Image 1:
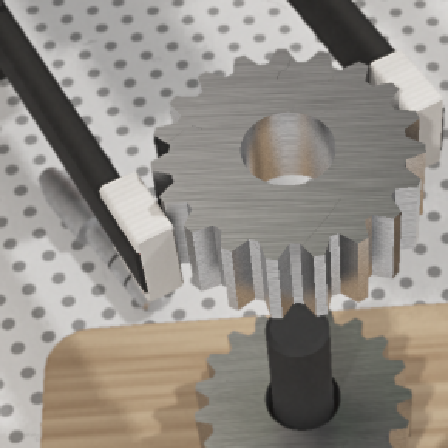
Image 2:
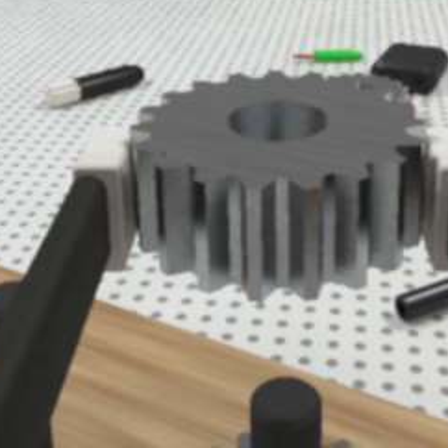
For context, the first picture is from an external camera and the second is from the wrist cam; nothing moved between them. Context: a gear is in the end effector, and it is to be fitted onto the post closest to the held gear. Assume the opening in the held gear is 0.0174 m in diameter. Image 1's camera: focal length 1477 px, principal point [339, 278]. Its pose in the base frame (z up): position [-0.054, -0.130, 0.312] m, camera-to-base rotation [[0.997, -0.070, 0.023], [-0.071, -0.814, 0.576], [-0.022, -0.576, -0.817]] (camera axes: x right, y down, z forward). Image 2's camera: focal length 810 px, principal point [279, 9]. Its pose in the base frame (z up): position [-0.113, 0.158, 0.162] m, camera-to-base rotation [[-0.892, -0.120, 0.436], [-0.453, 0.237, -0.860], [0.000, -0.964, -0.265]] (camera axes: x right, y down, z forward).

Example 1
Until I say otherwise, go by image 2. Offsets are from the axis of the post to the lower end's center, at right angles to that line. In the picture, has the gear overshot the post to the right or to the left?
It has overshot to the left.
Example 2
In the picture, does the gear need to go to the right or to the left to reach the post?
It needs to go to the right.
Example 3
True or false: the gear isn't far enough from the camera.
True
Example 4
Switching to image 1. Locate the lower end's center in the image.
[292, 210]
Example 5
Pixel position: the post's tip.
[297, 326]
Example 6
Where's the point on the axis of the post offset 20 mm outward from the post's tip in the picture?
[292, 272]
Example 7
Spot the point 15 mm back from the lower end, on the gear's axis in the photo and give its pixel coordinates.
[288, 159]
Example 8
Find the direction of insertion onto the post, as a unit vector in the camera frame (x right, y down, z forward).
[0.02, 0.58, 0.82]
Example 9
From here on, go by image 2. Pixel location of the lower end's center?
[278, 215]
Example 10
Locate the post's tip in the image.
[285, 397]
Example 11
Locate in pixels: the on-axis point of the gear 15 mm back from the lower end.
[278, 137]
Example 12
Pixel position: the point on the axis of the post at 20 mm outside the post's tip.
[286, 305]
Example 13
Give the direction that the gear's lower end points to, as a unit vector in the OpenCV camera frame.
[0.01, 0.96, 0.26]
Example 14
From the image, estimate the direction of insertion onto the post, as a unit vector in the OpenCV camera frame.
[0.00, 0.96, 0.27]
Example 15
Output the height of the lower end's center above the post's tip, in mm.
38.7 mm
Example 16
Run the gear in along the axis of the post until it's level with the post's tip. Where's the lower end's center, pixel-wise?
[278, 399]
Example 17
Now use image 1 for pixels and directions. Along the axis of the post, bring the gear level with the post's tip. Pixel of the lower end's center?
[300, 321]
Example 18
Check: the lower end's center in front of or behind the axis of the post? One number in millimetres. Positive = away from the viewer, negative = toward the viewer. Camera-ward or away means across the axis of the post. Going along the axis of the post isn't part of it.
1.2
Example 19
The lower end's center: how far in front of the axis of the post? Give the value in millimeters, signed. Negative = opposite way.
-1.2
